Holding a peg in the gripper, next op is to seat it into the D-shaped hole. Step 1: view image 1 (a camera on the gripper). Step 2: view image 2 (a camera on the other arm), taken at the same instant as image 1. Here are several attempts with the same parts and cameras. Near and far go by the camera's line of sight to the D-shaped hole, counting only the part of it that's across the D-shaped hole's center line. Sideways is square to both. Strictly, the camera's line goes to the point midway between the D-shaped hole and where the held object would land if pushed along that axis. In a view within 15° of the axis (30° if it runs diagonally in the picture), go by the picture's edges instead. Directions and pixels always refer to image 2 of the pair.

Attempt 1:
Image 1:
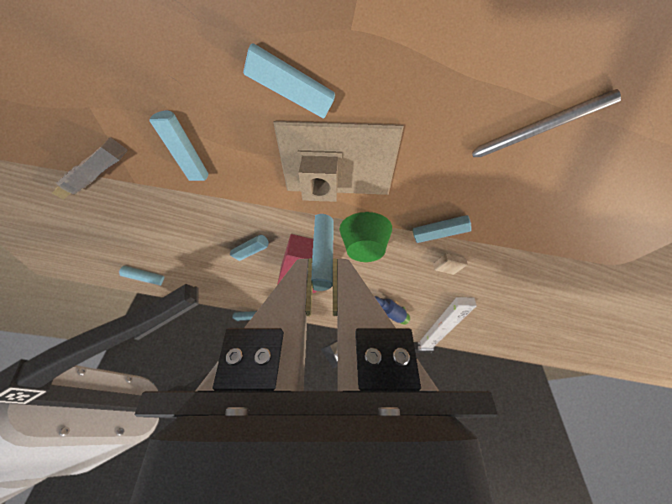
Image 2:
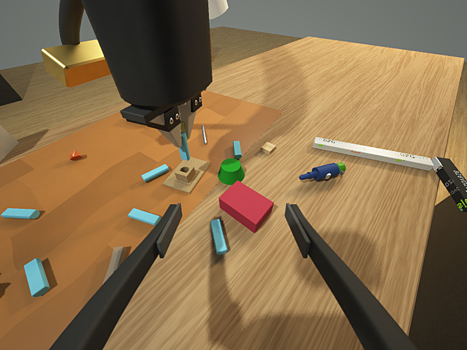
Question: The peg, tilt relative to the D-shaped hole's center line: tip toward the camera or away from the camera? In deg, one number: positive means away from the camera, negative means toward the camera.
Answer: -2
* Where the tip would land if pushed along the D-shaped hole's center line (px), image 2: (188, 169)

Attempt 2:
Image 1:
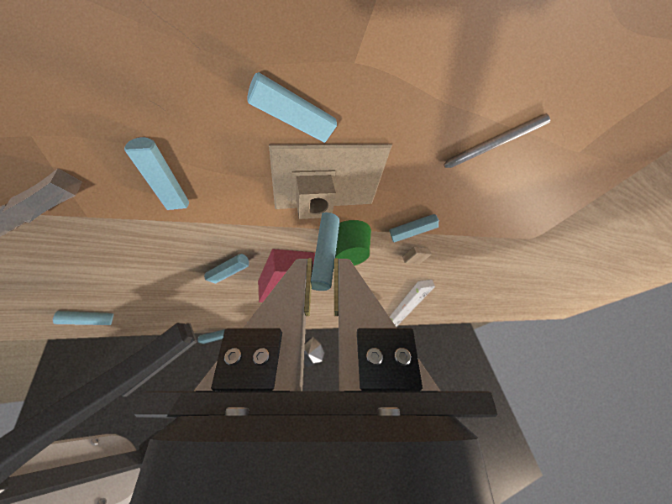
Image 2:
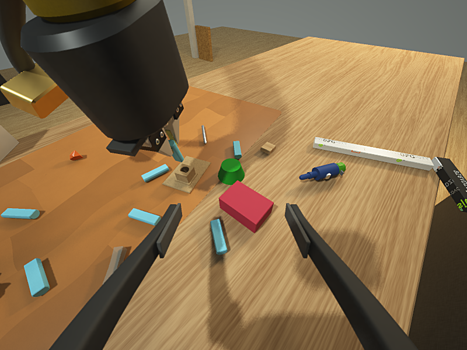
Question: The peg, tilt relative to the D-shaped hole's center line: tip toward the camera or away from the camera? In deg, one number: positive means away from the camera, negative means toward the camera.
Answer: 15
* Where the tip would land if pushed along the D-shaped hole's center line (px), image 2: (182, 167)
